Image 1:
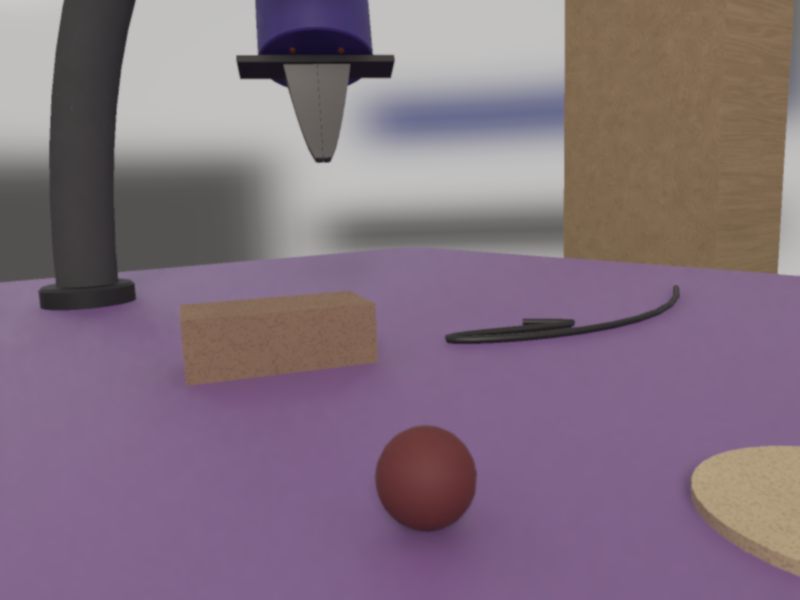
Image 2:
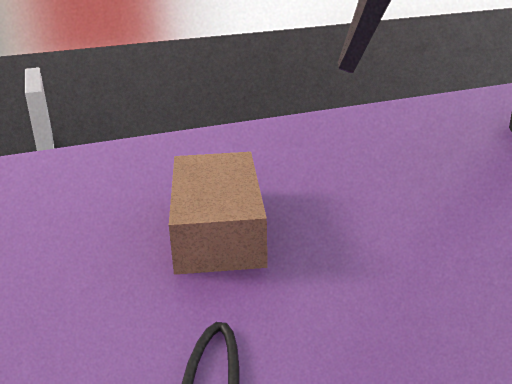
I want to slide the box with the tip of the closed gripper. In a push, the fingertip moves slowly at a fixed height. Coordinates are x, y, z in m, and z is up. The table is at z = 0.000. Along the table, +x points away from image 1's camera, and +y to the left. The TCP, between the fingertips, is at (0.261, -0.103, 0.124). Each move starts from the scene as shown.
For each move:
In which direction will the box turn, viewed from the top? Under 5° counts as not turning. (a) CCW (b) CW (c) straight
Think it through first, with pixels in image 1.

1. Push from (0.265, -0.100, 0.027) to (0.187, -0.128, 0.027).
Center of mass: (276, 333)
Path: (327, 294) to (356, 312)
Looking along the push, its line passes 0.049 m left of the center of mass.
Pushing on the left turns it clockwise.
Answer: b

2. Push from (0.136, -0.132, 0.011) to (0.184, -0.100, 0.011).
Center of mass: (276, 333)
Path: (359, 356) to (313, 339)
Looking along the push, its line passes 0.022 m right of the center of mass.
Pushing on the right turns it counterclockwise.
Answer: a

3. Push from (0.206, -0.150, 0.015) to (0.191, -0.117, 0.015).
Center of mass: (276, 333)
Path: (393, 323) to (341, 330)
The line of the push goes through the center of mass.
That leaves almost no lever to turn it.
Answer: c
